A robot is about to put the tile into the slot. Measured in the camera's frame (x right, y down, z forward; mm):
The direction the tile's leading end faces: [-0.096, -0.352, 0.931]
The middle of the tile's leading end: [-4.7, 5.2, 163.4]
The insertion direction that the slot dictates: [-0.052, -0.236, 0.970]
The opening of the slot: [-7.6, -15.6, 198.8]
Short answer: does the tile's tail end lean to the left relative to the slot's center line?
no
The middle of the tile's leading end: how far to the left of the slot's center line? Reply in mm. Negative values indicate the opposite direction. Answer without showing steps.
-0.9
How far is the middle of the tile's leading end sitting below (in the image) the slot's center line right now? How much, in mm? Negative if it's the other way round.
11.9
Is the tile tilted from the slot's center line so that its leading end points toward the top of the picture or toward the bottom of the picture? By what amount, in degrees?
7° up
